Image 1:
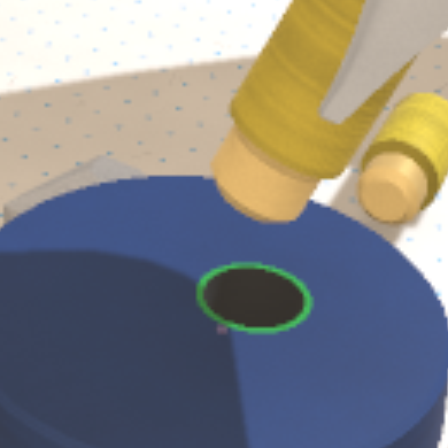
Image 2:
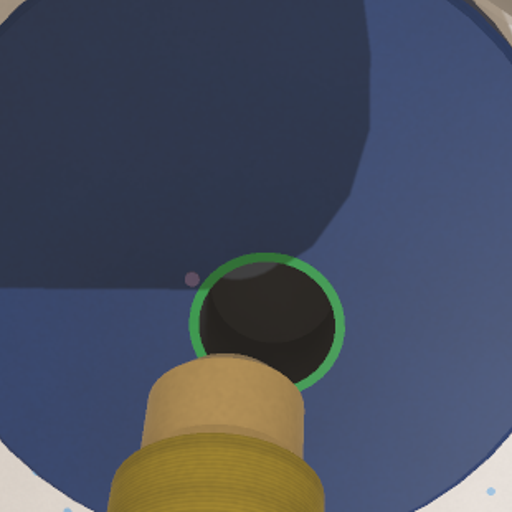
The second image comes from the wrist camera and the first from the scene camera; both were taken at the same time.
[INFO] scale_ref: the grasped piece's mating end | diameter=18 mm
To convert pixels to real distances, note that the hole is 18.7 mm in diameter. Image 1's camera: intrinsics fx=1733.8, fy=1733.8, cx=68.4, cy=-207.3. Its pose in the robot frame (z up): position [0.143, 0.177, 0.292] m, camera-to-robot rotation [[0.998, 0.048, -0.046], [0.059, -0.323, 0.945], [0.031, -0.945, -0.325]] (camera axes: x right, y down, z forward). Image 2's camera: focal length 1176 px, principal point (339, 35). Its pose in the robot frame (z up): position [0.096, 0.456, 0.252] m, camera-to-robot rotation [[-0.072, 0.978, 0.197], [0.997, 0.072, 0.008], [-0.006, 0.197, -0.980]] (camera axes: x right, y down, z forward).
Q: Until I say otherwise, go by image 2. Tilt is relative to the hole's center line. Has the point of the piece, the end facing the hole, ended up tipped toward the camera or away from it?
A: Toward the camera
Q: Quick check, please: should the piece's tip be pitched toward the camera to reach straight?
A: No
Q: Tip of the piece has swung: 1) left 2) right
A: 1
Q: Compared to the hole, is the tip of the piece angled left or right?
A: Left.
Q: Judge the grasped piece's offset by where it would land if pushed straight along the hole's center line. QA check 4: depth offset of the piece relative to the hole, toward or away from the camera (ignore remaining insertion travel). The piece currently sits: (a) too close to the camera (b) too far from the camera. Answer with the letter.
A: a
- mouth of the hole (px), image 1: (253, 297)
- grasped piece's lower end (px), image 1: (248, 199)
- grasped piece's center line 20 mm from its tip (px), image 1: (303, 109)
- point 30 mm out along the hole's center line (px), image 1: (264, 154)
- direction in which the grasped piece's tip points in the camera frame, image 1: [-0.45, 0.85, 0.28]
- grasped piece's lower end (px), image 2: (228, 387)
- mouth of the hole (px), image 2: (267, 325)
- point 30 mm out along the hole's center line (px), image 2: (249, 443)
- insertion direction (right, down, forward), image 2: [0.01, -0.20, 0.98]
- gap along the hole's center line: 22.6 mm
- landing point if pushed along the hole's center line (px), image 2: (244, 306)
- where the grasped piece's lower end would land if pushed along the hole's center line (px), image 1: (240, 306)
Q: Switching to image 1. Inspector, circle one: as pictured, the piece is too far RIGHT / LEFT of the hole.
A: Left
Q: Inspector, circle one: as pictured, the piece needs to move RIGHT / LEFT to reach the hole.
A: Right
